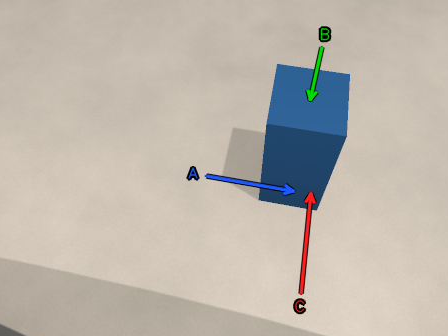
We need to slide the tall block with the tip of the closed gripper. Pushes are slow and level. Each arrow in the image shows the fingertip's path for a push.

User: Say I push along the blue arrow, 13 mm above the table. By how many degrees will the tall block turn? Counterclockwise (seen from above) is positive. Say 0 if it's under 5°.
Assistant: 50
